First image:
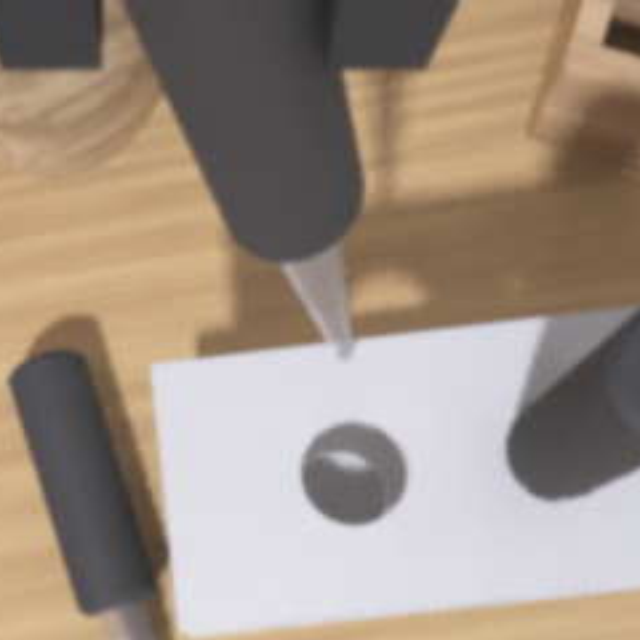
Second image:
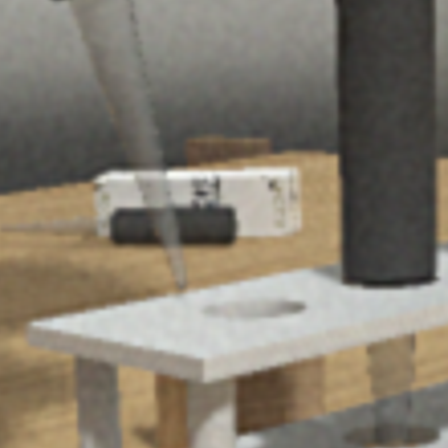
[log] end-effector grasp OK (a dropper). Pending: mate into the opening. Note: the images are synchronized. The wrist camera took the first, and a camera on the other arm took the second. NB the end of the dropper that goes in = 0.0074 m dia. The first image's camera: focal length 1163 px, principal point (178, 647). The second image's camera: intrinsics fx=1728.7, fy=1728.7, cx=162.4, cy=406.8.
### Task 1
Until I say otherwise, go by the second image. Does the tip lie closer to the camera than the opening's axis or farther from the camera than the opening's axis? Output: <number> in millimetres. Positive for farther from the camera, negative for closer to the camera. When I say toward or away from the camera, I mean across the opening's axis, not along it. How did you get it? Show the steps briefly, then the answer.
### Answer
Tip at (183, 286), opening at (253, 308)
Gap along the axis ≈ 1.3 mm
Pushed straight in, it lands at (183, 297)
Its miss has a component of 14.6 px farther from the camera
Scale that way ≈ 1.52 px/mm
Offset = 14.6 / 1.52 = 9.6 mm
Final answer: 9.6
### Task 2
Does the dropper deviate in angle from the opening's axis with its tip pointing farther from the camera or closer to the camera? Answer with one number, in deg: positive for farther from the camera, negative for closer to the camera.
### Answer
2
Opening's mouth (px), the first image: (354, 471)
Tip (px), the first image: (345, 357)
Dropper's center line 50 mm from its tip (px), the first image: (263, 108)
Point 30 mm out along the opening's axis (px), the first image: (387, 417)
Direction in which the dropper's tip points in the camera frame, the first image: [0.25, 0.12, 0.96]
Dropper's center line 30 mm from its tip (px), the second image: (113, 44)
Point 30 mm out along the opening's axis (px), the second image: (244, 45)
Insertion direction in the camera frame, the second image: [0.05, 0.97, 0.24]
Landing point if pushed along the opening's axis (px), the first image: (344, 360)
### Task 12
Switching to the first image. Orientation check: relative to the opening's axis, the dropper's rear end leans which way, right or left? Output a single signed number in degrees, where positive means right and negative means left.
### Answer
-12
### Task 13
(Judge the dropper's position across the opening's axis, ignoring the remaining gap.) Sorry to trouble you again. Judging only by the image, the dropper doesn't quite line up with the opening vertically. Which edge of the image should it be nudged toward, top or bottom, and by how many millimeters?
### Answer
Bottom, 12.6 mm
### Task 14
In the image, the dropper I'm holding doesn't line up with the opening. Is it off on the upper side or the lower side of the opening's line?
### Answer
upper
